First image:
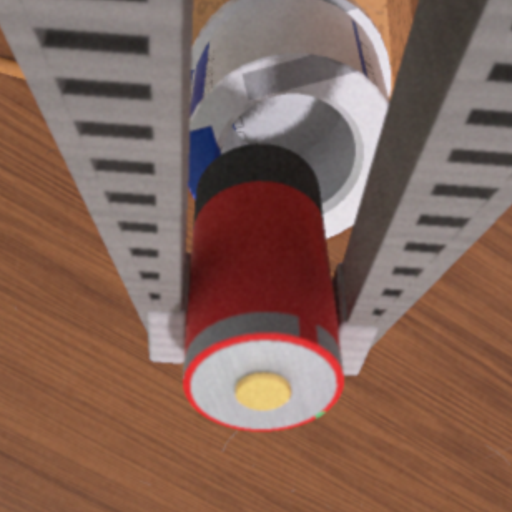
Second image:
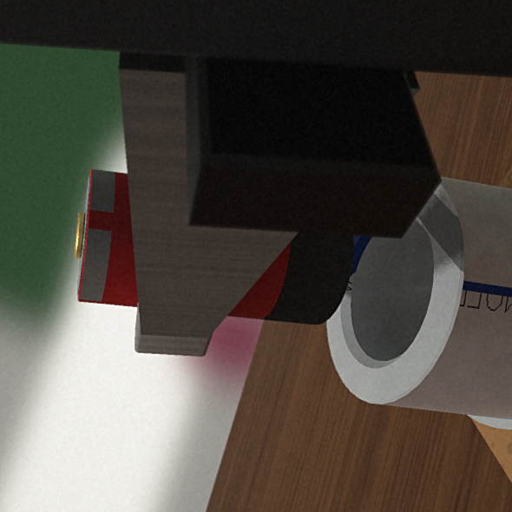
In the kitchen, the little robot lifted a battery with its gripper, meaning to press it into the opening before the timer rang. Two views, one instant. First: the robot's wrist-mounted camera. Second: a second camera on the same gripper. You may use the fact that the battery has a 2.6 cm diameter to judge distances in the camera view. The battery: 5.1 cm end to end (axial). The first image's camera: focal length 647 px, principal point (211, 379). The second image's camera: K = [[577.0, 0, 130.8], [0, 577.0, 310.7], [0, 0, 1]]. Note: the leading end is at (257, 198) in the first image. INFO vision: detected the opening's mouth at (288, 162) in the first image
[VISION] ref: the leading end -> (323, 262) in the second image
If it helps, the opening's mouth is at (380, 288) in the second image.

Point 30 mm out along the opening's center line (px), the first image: (292, 252)
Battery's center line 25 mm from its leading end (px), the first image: (259, 281)
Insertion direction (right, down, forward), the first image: [0.05, -0.77, 0.64]
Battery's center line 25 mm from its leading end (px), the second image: (206, 249)
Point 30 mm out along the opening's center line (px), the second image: (237, 267)
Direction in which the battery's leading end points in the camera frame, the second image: [0.99, 0.10, 0.12]
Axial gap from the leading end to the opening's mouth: 10 mm
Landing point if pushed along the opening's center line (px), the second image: (368, 269)
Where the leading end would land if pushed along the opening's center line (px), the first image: (257, 170)
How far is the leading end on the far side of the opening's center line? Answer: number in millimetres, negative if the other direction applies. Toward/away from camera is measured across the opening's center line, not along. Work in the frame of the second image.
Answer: 6
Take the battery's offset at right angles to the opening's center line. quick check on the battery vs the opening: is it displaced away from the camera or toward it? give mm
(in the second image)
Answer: away from the camera, 6 mm
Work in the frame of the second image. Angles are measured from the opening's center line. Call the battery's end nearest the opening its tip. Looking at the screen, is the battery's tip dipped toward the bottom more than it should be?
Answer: No
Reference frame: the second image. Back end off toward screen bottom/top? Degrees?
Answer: Toward screen bottom, 2.0°
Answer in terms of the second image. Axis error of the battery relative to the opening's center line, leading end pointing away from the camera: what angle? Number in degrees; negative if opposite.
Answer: -0.3
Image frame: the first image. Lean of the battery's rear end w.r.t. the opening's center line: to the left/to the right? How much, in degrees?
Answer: 1.2° right
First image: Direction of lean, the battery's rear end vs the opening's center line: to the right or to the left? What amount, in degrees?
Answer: 1.2° right
